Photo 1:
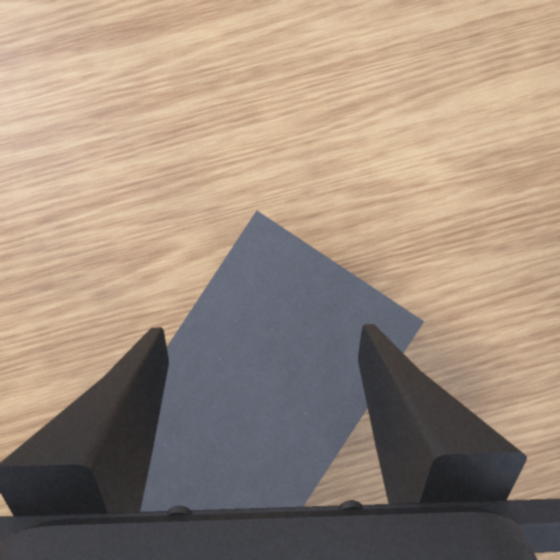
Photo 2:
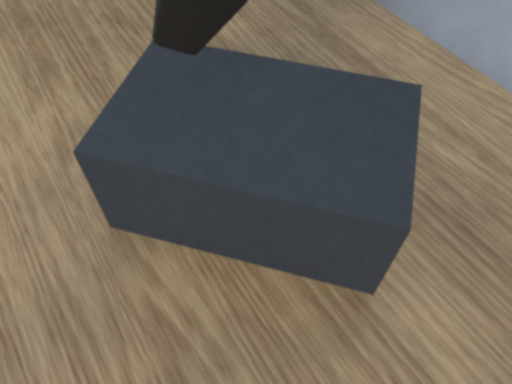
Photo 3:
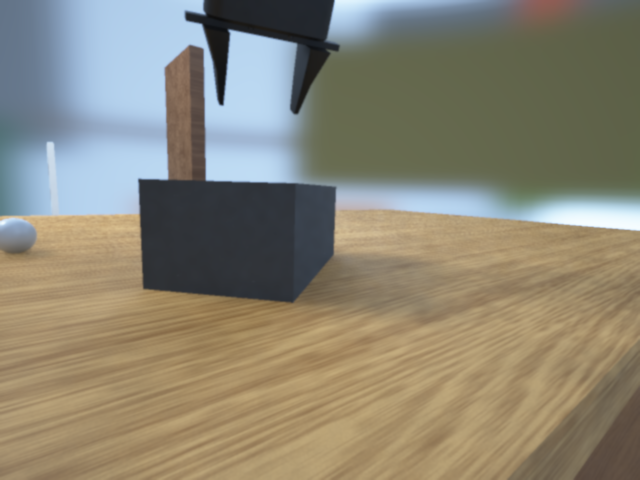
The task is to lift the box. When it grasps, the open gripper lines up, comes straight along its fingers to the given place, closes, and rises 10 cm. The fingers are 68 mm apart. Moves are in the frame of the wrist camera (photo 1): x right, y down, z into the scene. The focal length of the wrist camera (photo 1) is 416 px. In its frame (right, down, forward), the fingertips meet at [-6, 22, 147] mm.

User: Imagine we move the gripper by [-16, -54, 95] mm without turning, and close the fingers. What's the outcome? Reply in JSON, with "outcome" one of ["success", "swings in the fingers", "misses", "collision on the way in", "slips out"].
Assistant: {"outcome": "collision on the way in"}
